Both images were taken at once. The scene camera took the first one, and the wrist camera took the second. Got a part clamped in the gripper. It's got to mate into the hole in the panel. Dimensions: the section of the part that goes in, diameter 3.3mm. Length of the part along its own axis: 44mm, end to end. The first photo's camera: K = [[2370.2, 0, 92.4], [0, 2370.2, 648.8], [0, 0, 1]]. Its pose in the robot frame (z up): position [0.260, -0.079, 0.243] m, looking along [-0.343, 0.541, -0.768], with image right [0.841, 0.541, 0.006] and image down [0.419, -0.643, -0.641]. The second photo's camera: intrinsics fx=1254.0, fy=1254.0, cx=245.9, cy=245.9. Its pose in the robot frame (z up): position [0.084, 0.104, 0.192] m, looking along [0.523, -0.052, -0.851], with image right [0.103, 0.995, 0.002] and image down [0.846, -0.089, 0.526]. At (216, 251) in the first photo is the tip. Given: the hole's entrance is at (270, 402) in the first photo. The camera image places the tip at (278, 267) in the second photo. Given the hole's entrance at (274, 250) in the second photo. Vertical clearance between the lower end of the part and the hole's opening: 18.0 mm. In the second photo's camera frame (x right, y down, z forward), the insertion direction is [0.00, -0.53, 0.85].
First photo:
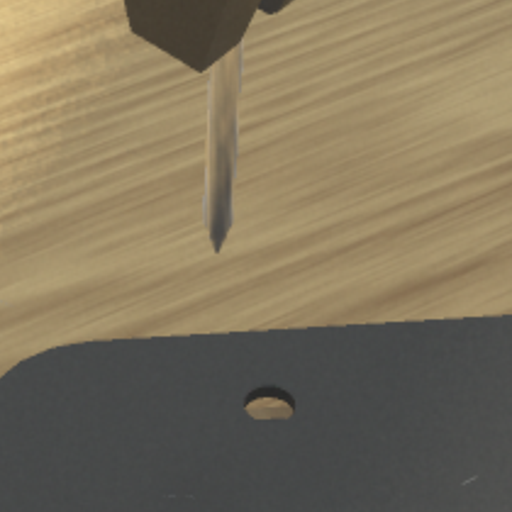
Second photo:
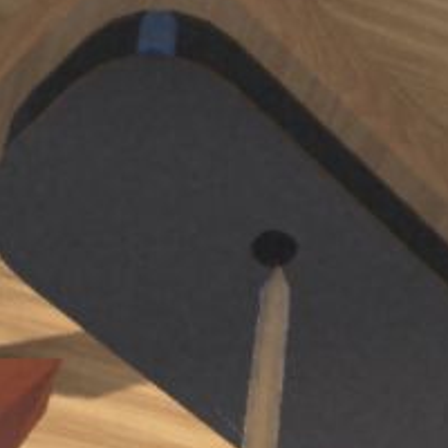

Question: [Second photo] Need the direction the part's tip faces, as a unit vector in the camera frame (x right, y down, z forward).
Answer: [0.08, -0.57, 0.82]
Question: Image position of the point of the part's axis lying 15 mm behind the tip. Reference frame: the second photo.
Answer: (269, 349)
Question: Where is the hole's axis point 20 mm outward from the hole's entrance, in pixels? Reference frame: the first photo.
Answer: (281, 271)
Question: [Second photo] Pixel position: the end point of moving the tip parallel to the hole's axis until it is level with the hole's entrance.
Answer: (275, 192)
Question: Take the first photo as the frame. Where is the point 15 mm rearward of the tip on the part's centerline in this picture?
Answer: (221, 152)
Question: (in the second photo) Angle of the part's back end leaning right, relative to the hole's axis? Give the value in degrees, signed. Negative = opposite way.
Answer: -5
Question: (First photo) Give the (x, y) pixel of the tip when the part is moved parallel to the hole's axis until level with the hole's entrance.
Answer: (209, 369)
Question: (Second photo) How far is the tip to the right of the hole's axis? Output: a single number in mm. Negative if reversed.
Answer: 0
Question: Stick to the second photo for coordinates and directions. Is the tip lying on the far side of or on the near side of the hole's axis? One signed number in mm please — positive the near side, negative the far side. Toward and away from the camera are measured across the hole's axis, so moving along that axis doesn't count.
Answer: 9
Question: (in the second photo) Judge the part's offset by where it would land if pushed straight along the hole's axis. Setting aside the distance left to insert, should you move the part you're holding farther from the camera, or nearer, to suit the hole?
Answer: Farther
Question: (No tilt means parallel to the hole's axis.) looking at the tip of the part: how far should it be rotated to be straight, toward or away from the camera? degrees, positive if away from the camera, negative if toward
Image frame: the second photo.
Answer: +3°
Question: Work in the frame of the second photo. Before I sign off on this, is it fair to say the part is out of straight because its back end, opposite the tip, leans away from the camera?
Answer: Yes
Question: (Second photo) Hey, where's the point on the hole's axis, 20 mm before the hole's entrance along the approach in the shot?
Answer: (277, 339)
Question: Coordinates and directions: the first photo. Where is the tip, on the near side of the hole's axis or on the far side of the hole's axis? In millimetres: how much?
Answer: 5 mm to the far side
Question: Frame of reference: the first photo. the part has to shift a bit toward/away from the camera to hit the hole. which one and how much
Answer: toward, 5 mm
